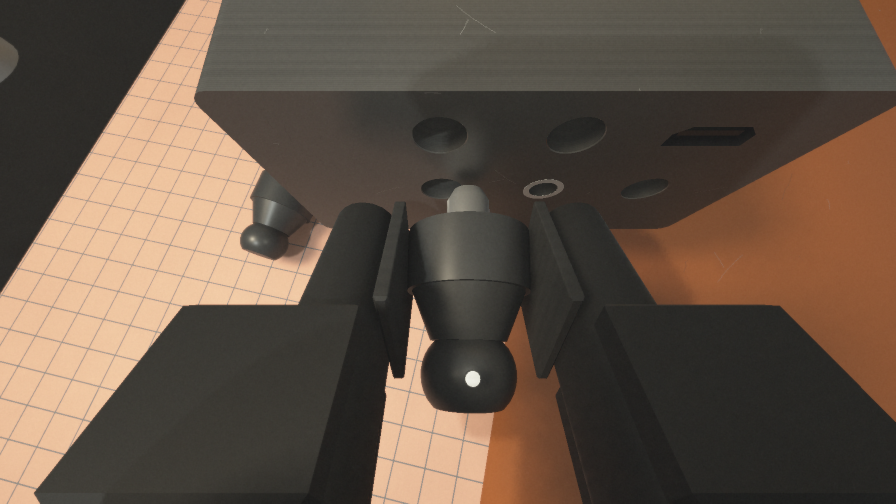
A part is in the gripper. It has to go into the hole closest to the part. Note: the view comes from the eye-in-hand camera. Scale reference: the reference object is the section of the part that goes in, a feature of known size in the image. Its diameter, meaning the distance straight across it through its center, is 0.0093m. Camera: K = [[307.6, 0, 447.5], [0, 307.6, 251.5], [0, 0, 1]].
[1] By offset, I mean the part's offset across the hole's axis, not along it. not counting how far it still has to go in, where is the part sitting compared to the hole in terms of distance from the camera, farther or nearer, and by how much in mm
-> nearer, 2.4 mm
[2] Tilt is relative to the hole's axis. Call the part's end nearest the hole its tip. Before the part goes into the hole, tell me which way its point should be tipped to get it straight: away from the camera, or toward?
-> Toward
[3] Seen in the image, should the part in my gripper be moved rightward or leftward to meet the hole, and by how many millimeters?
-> Leftward, 6.1 mm
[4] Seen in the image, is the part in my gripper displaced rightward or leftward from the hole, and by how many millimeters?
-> Rightward, 6.1 mm
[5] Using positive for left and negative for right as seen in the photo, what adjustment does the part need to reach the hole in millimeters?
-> +6.1 mm
